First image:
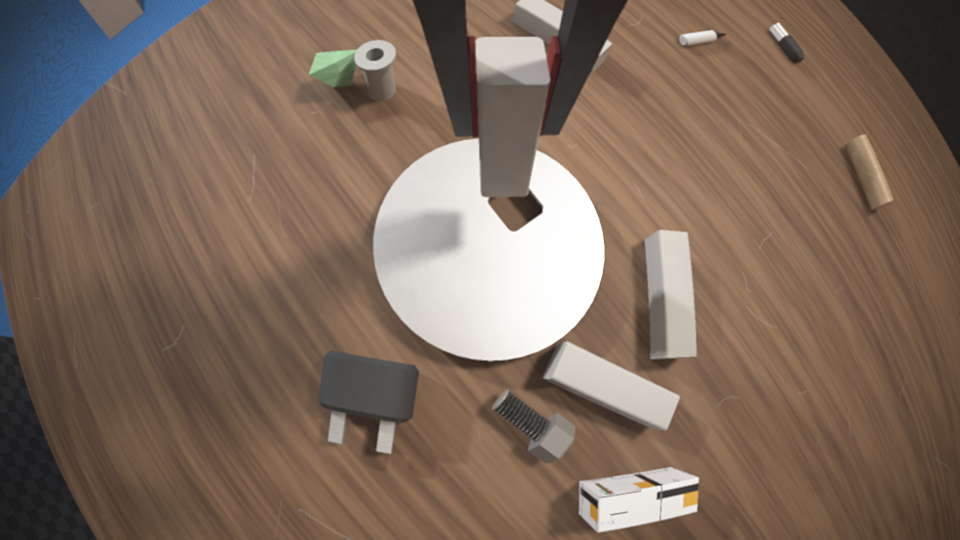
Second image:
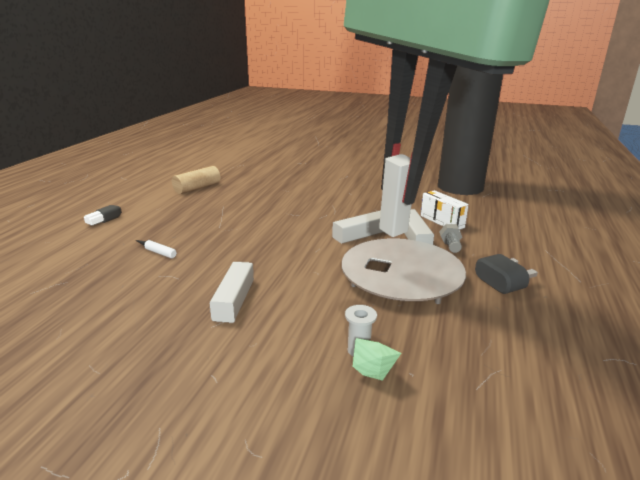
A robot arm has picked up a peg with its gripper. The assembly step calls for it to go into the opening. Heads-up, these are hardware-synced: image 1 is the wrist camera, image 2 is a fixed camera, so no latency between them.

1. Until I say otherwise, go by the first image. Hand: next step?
Tilt the peg's top 6° to the right, pivoting on its tip. Roll it 35° anticlockwise, as seen from its top. Shift the peg 9 mm to the right and 8 mm further from the camera. Then guide it straight in.

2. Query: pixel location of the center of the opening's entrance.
[516, 204]

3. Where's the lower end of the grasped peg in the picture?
[503, 175]

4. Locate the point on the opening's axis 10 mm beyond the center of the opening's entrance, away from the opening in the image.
[519, 196]

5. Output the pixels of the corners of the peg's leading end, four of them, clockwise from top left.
[479, 156], [525, 155], [528, 196], [480, 197]

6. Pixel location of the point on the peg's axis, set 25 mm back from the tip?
[506, 138]

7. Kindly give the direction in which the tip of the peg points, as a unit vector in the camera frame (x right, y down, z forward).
[0.02, 0.29, 0.96]

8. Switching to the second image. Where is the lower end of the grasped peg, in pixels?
[393, 229]

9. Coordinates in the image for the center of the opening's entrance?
[378, 264]

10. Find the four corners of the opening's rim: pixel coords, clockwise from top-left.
[370, 257], [392, 261], [386, 272], [363, 268]

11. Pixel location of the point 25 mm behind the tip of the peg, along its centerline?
[396, 202]

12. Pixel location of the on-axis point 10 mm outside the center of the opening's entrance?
[379, 255]

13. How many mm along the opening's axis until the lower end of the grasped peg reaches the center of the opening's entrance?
38 mm

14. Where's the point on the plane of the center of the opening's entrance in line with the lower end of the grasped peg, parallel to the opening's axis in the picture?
[390, 269]

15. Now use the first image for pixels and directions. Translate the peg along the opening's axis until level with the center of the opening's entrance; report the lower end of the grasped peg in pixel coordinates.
[492, 212]

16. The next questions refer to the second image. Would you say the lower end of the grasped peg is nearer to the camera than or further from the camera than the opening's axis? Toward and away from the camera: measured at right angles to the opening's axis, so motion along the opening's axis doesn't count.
Nearer

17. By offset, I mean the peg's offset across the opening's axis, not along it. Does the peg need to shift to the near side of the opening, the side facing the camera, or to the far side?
far
